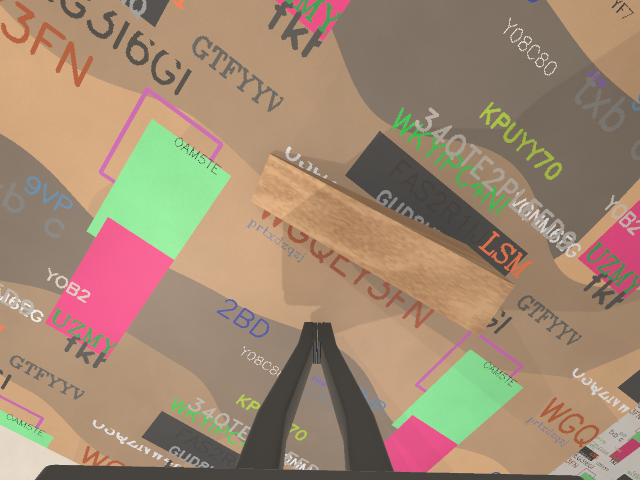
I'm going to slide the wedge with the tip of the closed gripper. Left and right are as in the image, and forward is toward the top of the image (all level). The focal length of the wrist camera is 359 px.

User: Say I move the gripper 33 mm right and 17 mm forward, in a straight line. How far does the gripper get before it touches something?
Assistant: All the way
